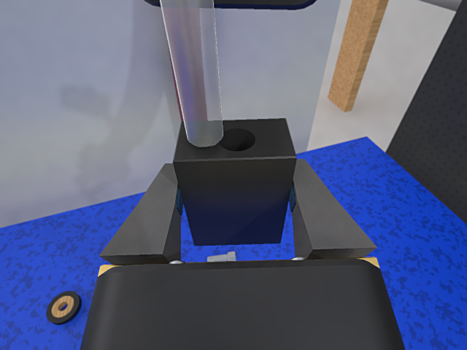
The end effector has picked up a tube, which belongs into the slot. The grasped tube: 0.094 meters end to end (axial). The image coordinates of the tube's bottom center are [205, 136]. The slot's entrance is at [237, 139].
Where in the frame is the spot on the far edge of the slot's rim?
[235, 128]

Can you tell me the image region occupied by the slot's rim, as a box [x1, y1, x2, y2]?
[218, 128, 255, 151]

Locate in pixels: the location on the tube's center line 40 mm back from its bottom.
[189, 19]

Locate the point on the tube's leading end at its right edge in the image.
[221, 135]

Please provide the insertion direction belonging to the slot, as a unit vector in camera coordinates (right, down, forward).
[0.03, 0.70, 0.71]

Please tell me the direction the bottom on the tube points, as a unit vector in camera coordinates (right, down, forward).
[0.03, 0.69, 0.72]

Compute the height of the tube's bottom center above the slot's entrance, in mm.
2.6 mm

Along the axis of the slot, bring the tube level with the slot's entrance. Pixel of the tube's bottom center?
[206, 142]

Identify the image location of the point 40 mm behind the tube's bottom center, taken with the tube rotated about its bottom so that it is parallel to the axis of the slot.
[190, 19]

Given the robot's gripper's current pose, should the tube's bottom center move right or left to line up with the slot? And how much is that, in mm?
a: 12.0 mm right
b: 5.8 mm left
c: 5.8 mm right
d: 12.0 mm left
a

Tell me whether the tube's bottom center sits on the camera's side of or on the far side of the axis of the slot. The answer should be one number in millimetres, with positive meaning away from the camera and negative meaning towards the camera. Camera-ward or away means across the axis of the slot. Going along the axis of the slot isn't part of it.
-0.5
